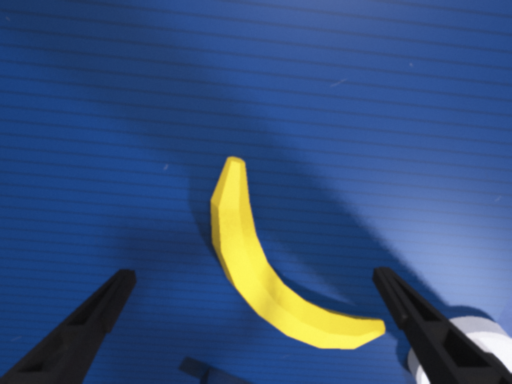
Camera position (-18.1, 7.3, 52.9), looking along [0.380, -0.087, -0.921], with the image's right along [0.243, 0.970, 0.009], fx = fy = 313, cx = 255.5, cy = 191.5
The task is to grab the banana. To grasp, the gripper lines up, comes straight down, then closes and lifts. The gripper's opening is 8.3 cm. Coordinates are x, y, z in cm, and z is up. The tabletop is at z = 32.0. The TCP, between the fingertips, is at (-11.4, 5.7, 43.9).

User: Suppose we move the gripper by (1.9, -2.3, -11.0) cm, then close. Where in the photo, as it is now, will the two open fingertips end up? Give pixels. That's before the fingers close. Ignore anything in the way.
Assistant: (170, 204) and (288, 203)

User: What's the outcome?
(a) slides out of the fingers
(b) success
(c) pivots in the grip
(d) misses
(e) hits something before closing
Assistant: b

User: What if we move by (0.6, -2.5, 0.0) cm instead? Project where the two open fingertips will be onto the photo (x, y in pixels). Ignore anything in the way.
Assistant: (79, 301) and (306, 299)

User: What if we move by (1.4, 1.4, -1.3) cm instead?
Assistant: (192, 274) and (398, 272)

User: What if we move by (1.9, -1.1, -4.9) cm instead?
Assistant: (162, 248) and (321, 246)

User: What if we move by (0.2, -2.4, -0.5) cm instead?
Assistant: (85, 283) and (305, 281)

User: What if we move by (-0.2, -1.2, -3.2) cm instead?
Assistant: (134, 231) and (320, 230)

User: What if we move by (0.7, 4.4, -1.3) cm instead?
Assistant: (261, 244) and (476, 242)
